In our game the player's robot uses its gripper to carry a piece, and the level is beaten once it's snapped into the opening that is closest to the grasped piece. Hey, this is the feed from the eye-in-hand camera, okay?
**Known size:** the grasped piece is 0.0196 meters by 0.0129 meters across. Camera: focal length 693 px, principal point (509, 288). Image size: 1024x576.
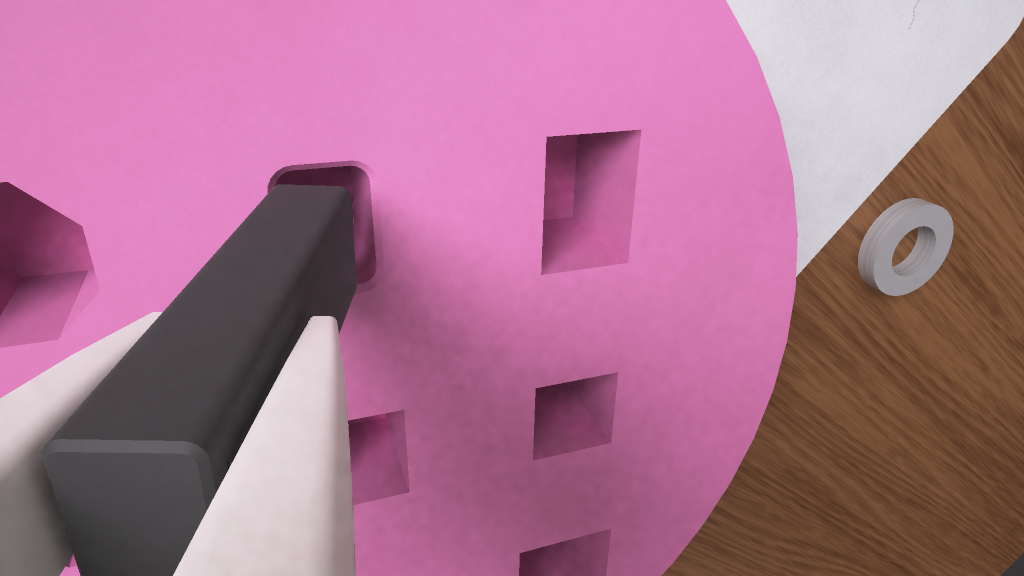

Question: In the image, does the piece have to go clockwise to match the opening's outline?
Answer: No.
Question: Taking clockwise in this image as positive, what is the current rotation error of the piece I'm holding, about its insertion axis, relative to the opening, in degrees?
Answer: +2°
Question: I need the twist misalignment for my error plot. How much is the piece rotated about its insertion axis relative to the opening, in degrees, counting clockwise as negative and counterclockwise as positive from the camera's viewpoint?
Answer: -2°
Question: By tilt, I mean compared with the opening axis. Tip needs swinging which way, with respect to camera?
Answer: Toward the camera.
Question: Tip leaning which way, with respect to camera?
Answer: Away from the camera.
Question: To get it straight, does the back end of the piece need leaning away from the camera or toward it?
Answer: Away from the camera
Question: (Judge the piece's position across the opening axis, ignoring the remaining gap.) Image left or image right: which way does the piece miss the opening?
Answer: Image left
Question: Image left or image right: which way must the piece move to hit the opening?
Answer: Image right
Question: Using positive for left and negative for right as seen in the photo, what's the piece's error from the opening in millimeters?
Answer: +2.4 mm
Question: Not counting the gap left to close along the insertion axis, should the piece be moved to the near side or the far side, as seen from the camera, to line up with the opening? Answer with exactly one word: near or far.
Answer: far
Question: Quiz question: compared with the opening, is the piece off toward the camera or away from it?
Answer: Toward it
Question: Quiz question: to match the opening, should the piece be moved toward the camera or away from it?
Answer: Away from it
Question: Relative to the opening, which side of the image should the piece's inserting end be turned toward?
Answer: Left
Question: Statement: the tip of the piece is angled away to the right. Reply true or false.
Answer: true
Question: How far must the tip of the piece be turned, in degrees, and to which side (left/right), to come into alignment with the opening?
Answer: 18 degrees, left
